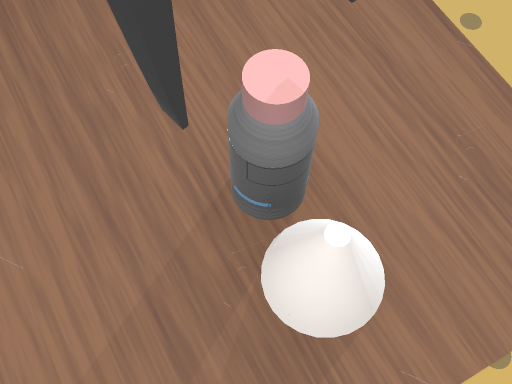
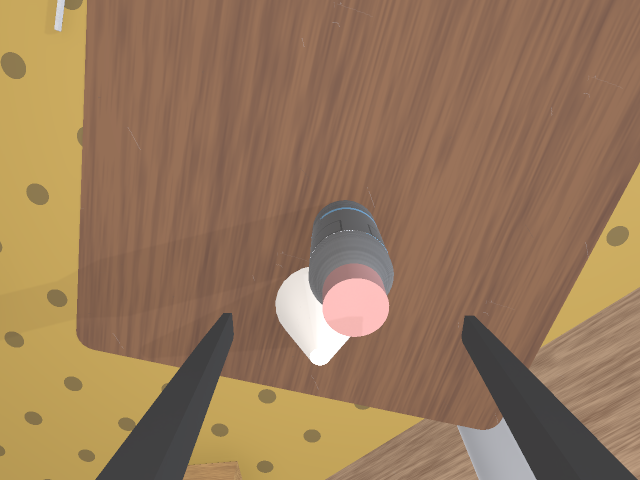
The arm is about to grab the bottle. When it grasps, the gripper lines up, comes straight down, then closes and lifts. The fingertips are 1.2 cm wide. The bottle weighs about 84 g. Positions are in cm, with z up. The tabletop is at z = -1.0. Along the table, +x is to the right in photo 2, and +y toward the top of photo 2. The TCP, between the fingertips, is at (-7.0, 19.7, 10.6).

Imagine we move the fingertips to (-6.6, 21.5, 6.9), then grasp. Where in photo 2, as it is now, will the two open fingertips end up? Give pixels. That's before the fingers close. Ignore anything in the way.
(256, 244) and (449, 245)

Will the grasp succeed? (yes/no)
no
